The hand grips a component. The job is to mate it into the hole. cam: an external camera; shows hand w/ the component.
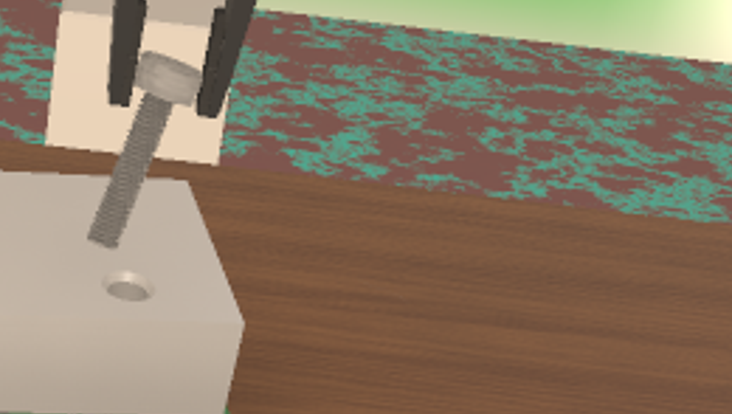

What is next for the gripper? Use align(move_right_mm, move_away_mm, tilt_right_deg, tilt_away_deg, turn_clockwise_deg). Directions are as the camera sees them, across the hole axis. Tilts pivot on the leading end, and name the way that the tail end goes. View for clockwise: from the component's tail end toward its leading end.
align(6.1, 1.6, -12, -17, 0)
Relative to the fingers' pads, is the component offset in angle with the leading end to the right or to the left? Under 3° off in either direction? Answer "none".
Left
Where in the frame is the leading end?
[101, 242]
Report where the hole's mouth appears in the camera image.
[128, 286]
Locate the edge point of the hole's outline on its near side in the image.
[126, 296]
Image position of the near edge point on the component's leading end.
[101, 246]
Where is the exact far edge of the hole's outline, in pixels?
[130, 276]
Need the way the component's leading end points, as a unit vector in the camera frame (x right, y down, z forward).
[-0.35, 0.88, 0.32]
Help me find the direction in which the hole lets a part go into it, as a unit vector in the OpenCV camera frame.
[-0.12, 0.81, 0.58]
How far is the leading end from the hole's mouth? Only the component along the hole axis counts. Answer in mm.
8.8 mm
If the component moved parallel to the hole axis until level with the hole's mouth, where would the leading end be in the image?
[94, 284]
